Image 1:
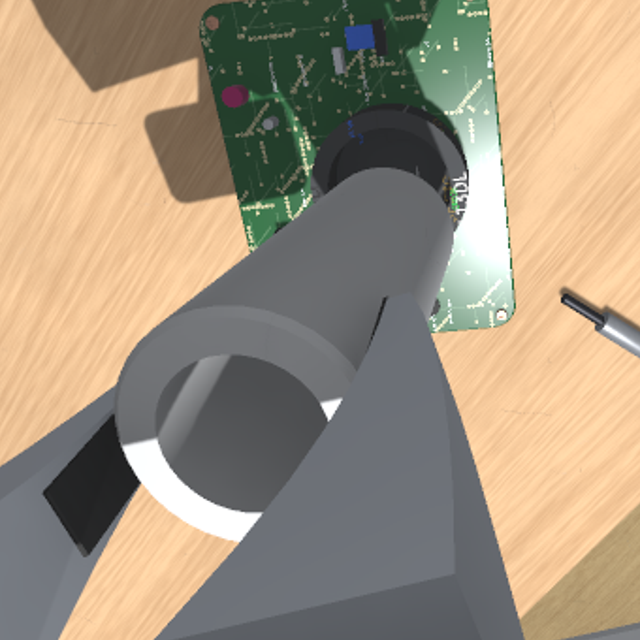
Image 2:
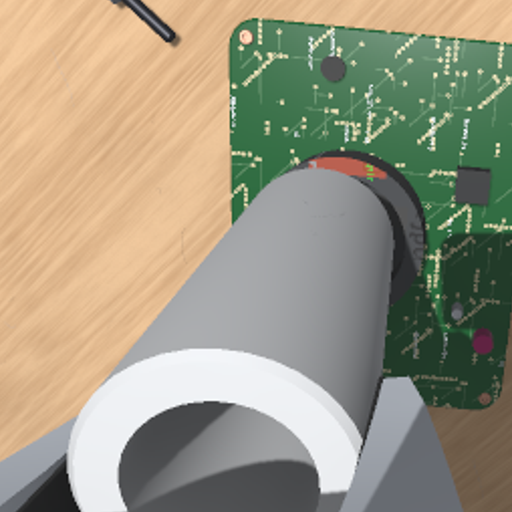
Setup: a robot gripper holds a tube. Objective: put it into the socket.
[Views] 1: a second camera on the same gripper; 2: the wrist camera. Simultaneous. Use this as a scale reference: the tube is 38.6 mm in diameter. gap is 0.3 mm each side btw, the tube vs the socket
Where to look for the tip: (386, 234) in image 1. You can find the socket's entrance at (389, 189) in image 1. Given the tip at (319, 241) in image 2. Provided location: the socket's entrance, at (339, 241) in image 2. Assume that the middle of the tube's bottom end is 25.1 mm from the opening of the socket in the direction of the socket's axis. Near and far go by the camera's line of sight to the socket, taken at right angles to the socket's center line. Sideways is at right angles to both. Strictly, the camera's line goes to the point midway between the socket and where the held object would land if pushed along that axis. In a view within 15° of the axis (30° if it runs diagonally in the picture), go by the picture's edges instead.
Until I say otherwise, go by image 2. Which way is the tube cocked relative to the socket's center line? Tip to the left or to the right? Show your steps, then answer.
Tip at (319, 241)
50 mm back along its center line: (287, 321)
If it were straight, that would be at (269, 308)
The difference has a component of 15.8 px to the right
At about 5.14 px/mm, that's 15.8 / 5.14 = 3.1 mm
Its rear end leans asin(3.1 / 50) = 4° that way, so its tip points to the left
=> Left
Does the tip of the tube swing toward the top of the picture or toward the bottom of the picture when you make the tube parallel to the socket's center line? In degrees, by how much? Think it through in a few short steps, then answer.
Tip at (319, 241)
50 mm back along its center line: (287, 321)
If it were straight, that would be at (269, 308)
The difference has a component of 13.4 px toward the bottom of the picture
At about 4.83 px/mm, that's 13.4 / 4.83 = 2.8 mm
Its rear end leans asin(2.8 / 50) = 3° that way, so its tip points toward the top of the picture
=> 3 degrees down
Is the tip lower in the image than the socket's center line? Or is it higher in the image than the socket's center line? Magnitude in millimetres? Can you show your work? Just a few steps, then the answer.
Tip at (319, 241), socket at (339, 241)
Gap along the axis ≈ 25.1 mm
Pushed straight in, it lands at (335, 219)
Its miss has a component of 22.5 px toward the top of the picture
Scale that way ≈ 3.3 px/mm
Offset = 22.5 / 3.3 = 6.8 mm
=> 6.8 mm higher
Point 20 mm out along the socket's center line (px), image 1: (381, 207)
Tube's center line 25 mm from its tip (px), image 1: (366, 262)
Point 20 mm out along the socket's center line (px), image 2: (327, 261)
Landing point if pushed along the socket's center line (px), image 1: (396, 209)
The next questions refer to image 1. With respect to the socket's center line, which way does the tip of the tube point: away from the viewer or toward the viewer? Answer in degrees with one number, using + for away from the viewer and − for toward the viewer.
1
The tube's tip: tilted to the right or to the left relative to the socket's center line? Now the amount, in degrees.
5 degrees right
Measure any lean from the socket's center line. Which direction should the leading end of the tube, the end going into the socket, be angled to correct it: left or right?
left
